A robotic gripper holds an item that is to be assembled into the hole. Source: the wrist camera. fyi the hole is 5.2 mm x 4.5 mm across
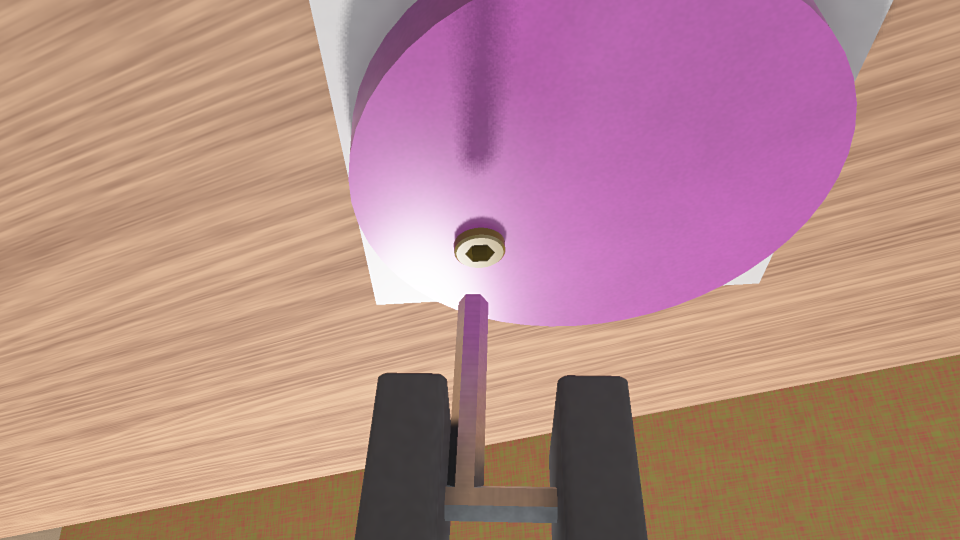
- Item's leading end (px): (473, 301)
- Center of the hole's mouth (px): (480, 253)
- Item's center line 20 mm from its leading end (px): (468, 407)
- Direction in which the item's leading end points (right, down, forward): [0.03, -0.74, 0.67]
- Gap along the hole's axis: 9.9 mm
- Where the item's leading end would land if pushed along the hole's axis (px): (470, 254)
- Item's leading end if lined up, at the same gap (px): (483, 300)

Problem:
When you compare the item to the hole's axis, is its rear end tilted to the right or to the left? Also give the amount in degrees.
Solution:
5 degrees left

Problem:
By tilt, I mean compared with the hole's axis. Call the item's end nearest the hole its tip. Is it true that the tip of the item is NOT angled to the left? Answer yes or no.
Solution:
yes

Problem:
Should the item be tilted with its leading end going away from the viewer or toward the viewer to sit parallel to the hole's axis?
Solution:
Toward

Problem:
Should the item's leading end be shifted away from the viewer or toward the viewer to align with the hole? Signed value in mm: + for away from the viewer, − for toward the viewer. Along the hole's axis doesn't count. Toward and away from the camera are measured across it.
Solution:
-0.2

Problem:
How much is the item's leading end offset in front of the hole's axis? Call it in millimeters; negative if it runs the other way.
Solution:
-0.2
